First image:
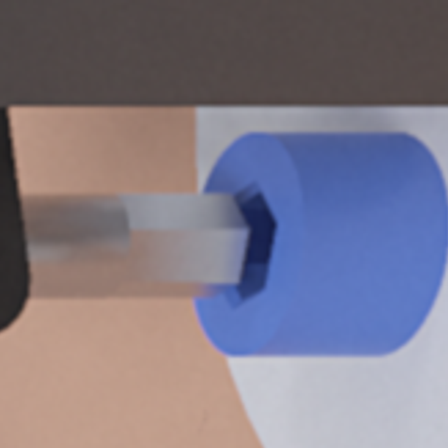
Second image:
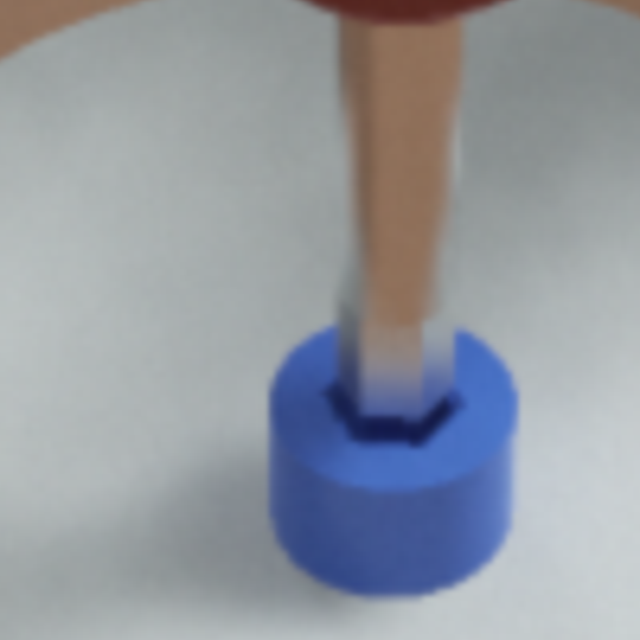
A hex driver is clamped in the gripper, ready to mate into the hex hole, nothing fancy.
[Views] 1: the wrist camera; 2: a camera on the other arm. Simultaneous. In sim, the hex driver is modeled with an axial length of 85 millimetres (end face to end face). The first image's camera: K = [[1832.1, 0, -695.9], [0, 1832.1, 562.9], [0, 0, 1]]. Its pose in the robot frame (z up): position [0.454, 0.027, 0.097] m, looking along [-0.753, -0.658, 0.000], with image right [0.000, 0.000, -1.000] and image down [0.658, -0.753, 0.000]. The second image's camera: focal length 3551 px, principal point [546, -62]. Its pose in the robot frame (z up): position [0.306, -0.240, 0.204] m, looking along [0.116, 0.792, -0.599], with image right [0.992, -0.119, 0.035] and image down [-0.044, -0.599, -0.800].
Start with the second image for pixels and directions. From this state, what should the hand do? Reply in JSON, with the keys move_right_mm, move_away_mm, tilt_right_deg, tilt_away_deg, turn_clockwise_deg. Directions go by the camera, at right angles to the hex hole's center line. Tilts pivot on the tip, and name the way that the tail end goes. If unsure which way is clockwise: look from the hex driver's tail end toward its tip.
{"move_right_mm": -0.2, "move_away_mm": 0.0, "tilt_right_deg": 0, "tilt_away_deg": 0, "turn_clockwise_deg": 0}
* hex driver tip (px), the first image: [228, 246]
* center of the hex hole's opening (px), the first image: [243, 245]
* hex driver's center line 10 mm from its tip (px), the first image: [106, 246]
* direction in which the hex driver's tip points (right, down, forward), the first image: [1.00, 0.00, 0.00]
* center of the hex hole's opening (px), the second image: [393, 399]
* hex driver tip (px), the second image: [395, 386]
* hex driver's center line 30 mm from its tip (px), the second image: [400, 67]
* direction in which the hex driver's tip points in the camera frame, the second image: [-0.04, 0.80, 0.60]
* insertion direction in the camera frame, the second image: [-0.03, 0.80, 0.60]
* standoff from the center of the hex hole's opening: 1.4 mm
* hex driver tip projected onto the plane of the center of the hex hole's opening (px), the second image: [395, 399]
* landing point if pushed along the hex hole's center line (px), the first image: [244, 246]
